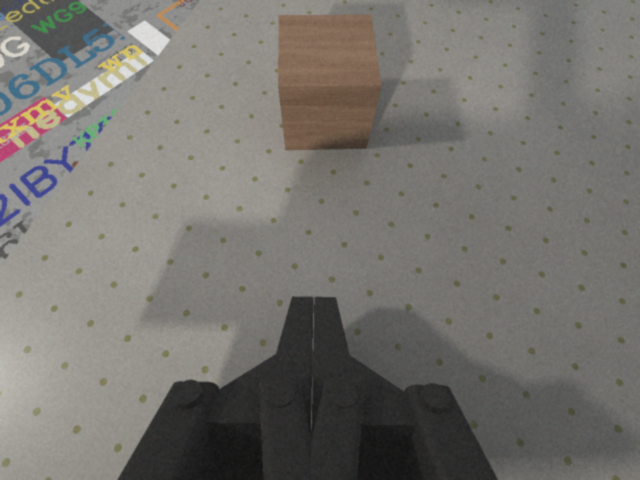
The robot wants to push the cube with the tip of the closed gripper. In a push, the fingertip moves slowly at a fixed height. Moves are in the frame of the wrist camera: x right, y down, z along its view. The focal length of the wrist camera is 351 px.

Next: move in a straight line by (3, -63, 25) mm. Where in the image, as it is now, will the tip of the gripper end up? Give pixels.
(324, 115)

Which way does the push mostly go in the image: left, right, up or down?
up

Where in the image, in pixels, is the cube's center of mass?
(325, 86)

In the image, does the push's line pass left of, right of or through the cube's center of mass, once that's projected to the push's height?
Through it

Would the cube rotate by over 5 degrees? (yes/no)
no
